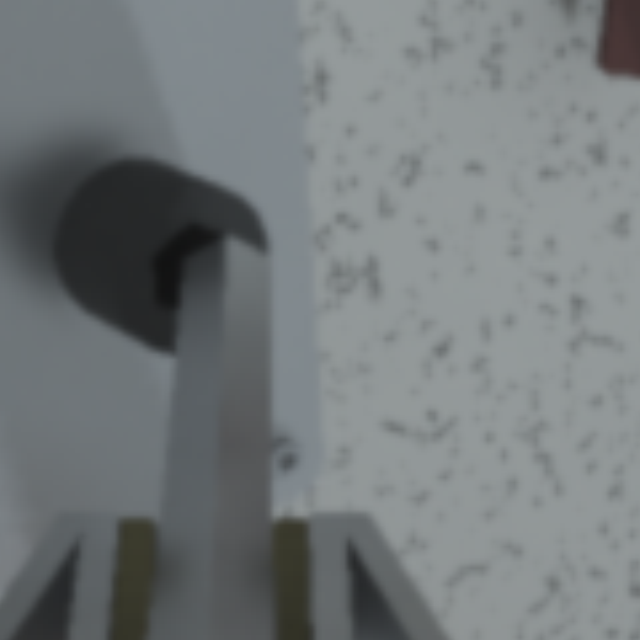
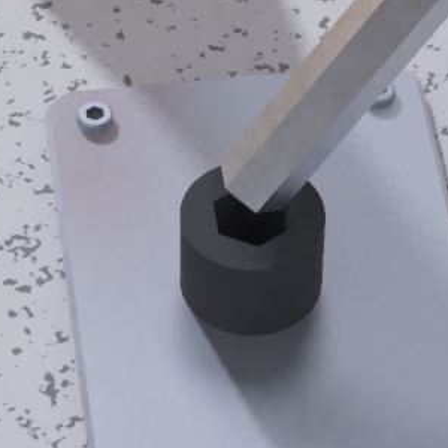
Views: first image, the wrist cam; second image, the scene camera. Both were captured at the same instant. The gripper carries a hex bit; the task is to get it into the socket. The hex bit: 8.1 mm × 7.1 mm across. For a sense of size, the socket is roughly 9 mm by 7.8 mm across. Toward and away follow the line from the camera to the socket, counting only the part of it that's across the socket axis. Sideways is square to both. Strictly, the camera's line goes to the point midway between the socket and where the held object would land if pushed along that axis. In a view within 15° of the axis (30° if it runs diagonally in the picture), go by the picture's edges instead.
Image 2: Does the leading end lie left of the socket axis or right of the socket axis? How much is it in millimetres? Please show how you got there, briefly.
Leading end at (248, 188), socket at (252, 214)
Gap along the axis ≈ 4.6 mm
Pushed straight in, it lands at (247, 218)
Its miss has a component of 4.8 px left
Scale that way ≈ 9.59 px/mm
Offset = 4.8 / 9.59 = 0.5 mm
Answer: 0.5 mm left
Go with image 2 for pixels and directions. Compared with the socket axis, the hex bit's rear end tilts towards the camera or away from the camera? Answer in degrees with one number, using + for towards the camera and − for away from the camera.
-10
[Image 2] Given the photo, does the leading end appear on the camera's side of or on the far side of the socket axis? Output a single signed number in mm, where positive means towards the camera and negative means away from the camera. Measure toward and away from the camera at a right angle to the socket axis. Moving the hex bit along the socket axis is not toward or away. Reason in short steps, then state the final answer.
Image 2: leading end at (248, 188), socket at (252, 214)
Image 1: leading end at (228, 278), socket at (194, 271)
Let g be the gap along the axis, d the offset away from image 2's camera, and s the offset to the right in image 2
s ≈ -0.5 mm
In image 2 it looks 2.7 mm out along the axis: 0.66 g + 0.75 d = 2.7
In image 1 it looks -0.7 mm across the axis (down is positive): 0.9 d + 0.44 s = -0.7
Solving: g = 4.7 mm, d = -0.5 mm
Answer: 0.5
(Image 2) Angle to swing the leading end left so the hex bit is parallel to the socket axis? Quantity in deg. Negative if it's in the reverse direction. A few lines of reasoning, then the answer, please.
Leading end at (248, 188)
20 mm back along its center line: (358, 59)
If it were straight, that would be at (251, 53)
The difference has a component of 107.5 px right
At about 10.1 px/mm, that's 107.5 / 10.1 = 10.6 mm
Its rear end leans asin(10.6 / 20) = 32° that way, so its leading end points left
Answer: -32
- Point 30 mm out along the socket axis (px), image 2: (257, 11)
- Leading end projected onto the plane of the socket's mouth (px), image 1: (199, 264)
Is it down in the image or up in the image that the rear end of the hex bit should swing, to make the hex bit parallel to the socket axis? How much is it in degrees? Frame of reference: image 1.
21° up
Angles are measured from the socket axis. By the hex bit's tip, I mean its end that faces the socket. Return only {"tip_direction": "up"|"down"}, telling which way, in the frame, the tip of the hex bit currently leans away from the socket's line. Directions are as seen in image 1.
{"tip_direction": "up"}
